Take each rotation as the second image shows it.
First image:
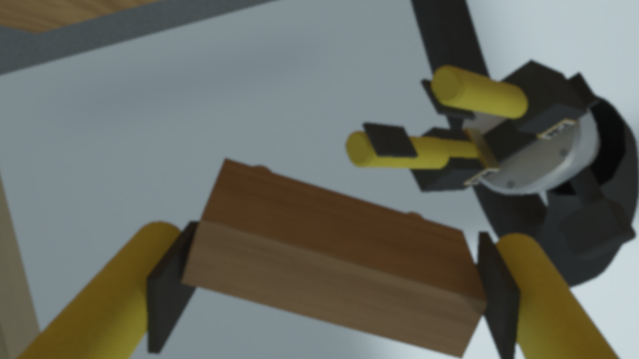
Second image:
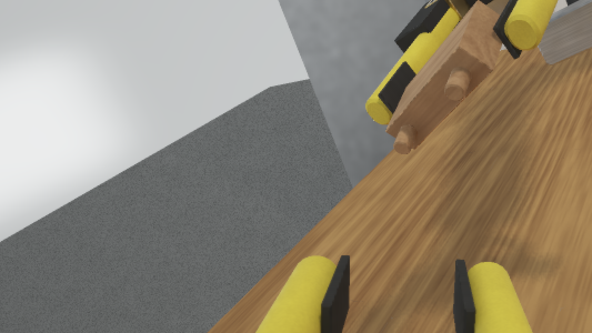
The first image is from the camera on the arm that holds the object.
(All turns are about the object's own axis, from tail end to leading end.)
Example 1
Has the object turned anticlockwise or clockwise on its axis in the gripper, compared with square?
anticlockwise
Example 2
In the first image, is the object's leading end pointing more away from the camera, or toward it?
away
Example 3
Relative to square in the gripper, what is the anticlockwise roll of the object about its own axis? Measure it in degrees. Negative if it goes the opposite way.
17
